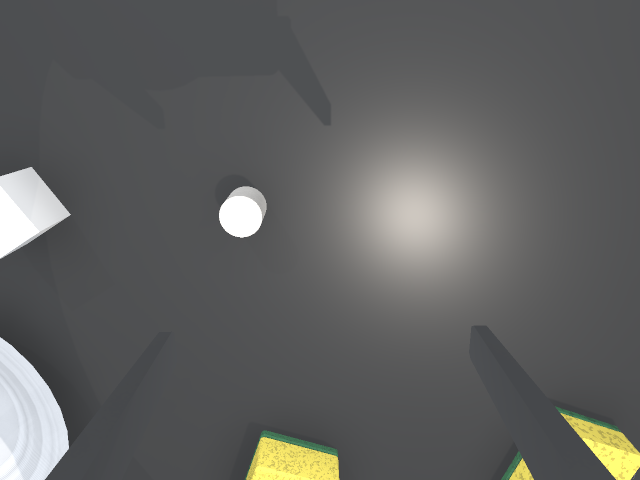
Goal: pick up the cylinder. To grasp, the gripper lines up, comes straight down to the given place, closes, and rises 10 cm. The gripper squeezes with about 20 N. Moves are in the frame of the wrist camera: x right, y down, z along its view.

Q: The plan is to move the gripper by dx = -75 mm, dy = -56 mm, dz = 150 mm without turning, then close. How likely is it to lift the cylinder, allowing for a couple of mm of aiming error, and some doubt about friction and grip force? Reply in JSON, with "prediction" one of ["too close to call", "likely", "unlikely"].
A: {"prediction": "too close to call"}

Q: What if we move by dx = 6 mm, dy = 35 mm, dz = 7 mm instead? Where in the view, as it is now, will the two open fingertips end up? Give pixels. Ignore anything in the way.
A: (202, 453) and (483, 447)

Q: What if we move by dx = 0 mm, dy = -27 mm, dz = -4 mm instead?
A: (171, 251) and (474, 245)

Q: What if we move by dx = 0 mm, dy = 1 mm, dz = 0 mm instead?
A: (175, 349) and (470, 343)

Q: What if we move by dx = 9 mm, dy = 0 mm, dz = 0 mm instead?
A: (205, 345) and (499, 339)

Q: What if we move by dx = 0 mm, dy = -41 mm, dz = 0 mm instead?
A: (175, 205) and (470, 199)

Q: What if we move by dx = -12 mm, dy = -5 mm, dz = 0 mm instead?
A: (135, 327) and (429, 321)

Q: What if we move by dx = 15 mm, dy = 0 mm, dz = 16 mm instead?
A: (237, 334) and (501, 329)

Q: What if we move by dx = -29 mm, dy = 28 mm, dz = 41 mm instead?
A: (132, 395) and (359, 391)
